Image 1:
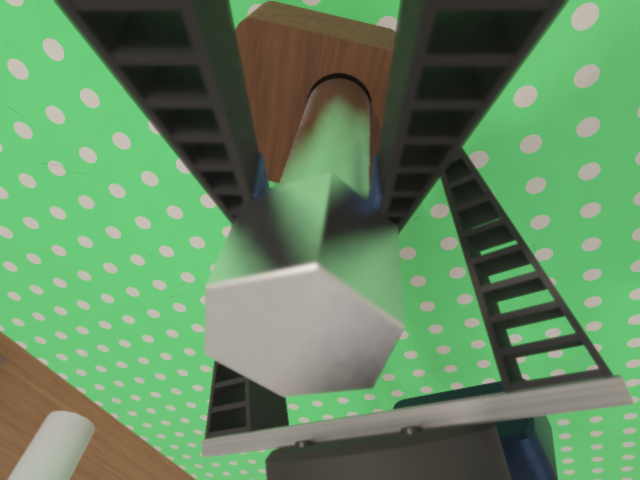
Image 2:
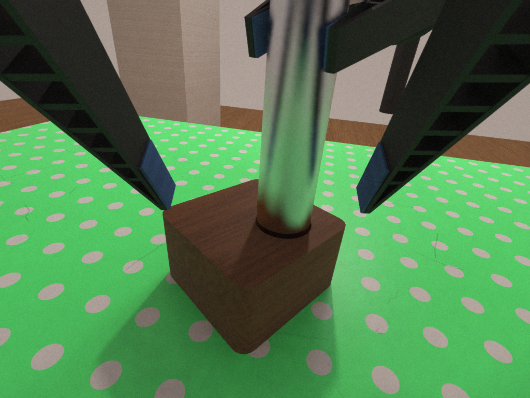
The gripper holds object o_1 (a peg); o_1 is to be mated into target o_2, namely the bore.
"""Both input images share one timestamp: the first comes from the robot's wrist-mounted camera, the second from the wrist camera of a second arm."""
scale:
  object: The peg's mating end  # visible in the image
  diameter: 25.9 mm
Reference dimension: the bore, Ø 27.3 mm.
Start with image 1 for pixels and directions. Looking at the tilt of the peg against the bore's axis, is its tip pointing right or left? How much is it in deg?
0 deg
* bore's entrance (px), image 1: (338, 107)
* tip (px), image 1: (338, 110)
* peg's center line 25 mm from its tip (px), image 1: (333, 136)
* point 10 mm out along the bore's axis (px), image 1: (337, 116)
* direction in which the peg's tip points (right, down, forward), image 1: [0.10, -0.62, 0.77]
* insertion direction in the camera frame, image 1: [0.10, -0.62, 0.78]
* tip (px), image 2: (283, 217)
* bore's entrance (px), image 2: (283, 221)
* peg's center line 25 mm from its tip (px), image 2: (289, 169)
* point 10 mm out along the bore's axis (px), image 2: (285, 203)
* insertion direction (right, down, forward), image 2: [-0.07, 0.87, 0.48]
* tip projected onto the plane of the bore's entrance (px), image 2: (282, 222)
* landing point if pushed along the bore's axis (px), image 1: (338, 108)
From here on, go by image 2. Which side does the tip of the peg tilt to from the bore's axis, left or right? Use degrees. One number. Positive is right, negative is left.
0
